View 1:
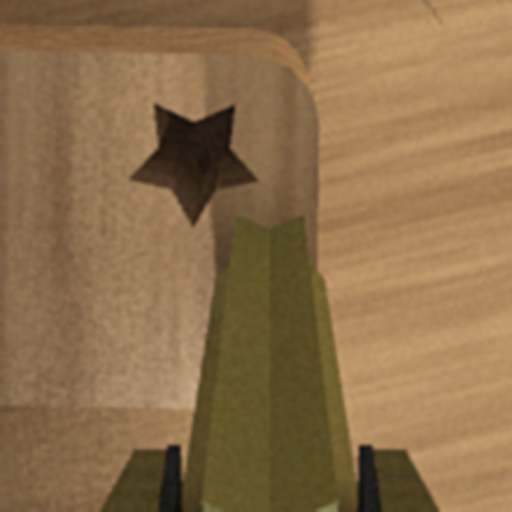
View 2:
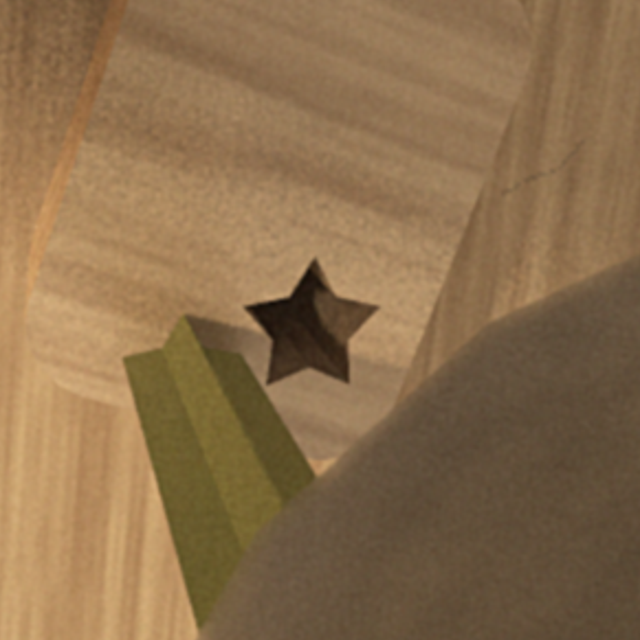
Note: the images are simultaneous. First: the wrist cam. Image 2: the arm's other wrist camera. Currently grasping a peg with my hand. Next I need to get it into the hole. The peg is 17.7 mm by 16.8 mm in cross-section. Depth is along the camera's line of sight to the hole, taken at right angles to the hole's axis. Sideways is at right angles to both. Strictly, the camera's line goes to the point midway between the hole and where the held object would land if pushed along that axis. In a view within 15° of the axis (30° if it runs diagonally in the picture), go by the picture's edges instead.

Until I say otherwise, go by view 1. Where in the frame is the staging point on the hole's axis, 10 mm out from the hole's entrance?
(190, 172)
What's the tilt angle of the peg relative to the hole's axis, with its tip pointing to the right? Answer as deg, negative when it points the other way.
0
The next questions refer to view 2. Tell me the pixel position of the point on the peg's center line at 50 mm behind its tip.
(238, 507)
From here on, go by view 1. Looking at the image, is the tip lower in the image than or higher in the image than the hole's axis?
lower
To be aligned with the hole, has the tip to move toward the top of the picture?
yes
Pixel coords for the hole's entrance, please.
(194, 159)
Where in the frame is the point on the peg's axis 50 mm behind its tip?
(269, 366)
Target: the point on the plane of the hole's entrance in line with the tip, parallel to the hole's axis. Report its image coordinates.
(269, 260)
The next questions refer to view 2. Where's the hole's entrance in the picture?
(311, 328)
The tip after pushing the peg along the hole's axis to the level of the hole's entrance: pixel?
(182, 373)
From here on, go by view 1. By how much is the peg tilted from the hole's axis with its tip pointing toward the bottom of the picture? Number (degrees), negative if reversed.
1
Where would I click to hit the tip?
(269, 260)
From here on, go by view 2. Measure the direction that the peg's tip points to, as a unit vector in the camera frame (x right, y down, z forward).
[-0.24, -0.27, 0.93]
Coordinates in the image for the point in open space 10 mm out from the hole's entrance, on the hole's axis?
(325, 346)
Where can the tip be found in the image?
(182, 374)
